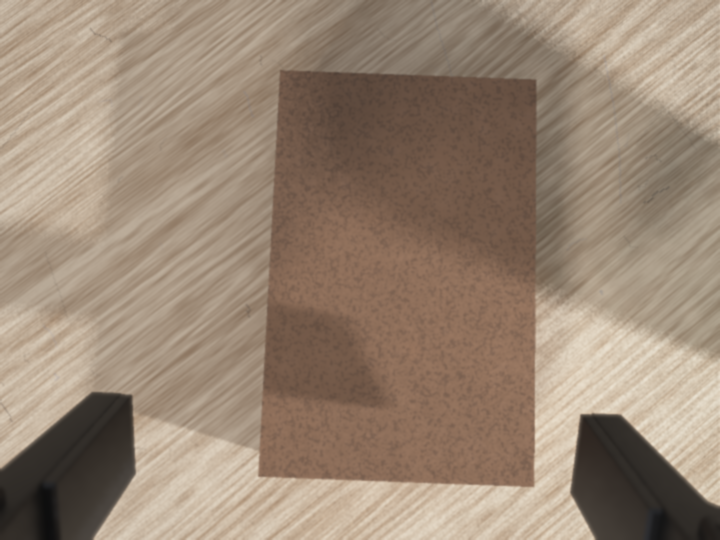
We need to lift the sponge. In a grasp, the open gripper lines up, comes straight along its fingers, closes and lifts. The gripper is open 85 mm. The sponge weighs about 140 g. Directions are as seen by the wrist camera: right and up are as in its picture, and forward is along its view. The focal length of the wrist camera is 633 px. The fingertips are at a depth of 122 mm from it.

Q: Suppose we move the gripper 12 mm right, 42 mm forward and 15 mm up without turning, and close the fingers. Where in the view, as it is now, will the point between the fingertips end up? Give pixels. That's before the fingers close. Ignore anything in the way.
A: [400, 342]

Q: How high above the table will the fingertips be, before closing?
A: 14 mm

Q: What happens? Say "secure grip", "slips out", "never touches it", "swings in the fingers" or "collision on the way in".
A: secure grip

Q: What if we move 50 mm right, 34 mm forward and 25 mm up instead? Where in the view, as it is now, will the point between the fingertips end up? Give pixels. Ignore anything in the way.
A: [559, 306]

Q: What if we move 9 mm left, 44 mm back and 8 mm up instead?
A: [278, 472]
